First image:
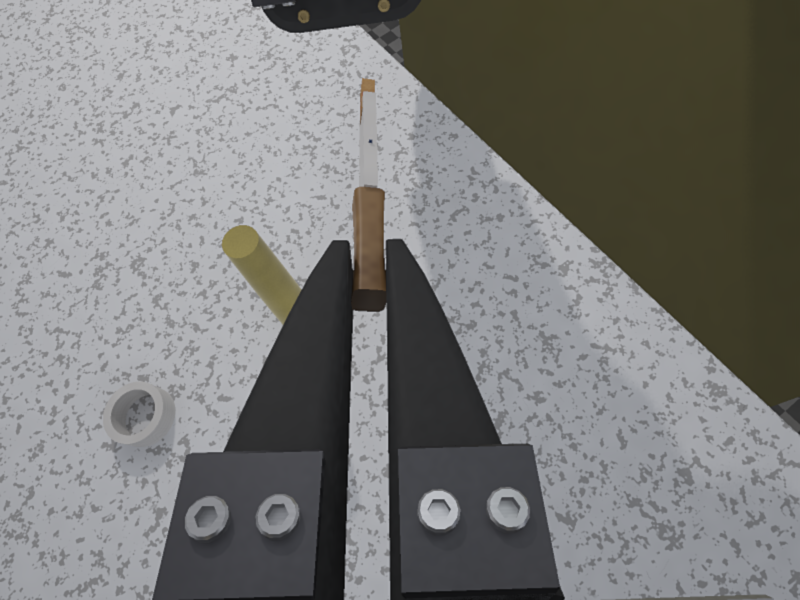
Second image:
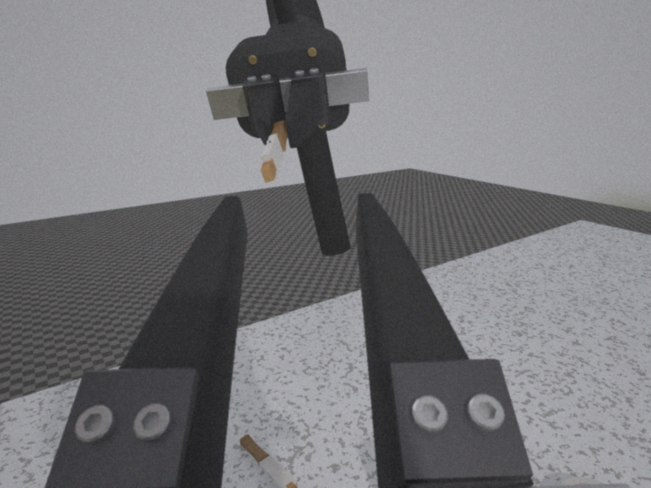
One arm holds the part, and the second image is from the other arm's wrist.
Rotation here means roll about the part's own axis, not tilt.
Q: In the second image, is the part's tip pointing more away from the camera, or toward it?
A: toward
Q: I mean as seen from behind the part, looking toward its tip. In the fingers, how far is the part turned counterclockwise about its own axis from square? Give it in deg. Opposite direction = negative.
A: -10
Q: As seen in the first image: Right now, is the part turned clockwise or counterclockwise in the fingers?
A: clockwise
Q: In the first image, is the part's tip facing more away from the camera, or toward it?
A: away
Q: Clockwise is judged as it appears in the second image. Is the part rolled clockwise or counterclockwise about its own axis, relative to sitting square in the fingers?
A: counterclockwise
